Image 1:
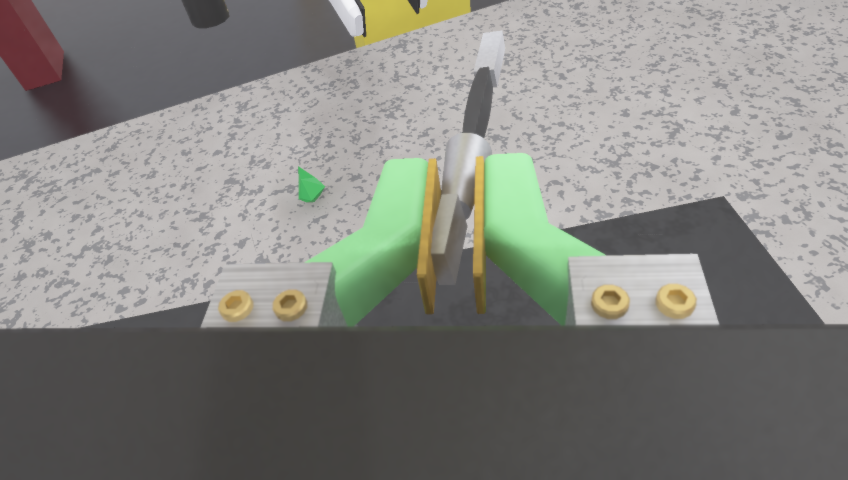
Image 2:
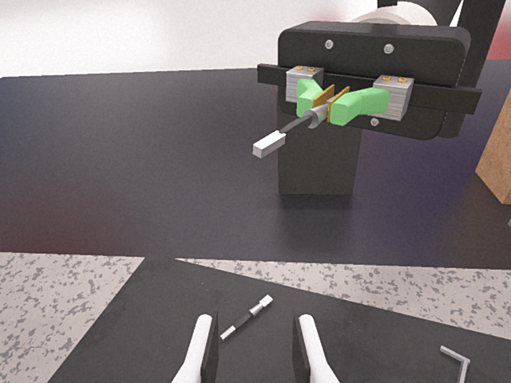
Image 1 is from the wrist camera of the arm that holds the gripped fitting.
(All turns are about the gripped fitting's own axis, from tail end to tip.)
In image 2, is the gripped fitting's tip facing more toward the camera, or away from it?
Toward
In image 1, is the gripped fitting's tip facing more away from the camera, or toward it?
Away
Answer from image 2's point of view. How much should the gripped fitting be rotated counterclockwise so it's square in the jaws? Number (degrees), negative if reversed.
8
